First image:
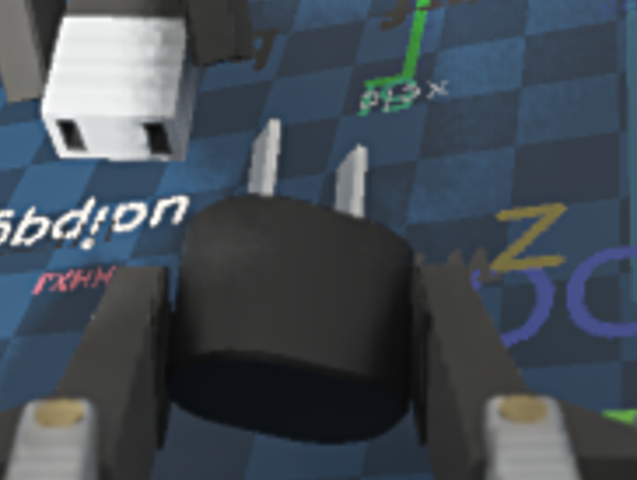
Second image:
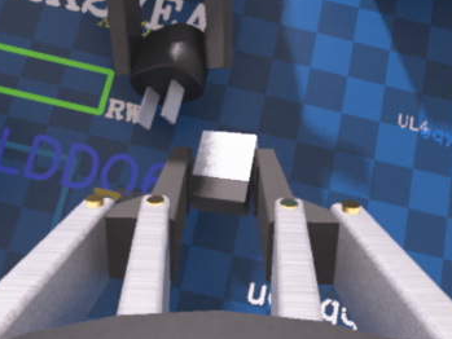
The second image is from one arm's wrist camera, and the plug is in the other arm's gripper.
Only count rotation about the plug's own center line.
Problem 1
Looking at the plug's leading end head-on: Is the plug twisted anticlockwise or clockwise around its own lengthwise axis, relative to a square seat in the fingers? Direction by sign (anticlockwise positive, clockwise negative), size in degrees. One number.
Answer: 22

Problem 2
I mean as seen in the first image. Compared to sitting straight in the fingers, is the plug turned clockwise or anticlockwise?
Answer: clockwise

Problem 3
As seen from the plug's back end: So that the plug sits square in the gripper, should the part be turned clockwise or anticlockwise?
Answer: anticlockwise
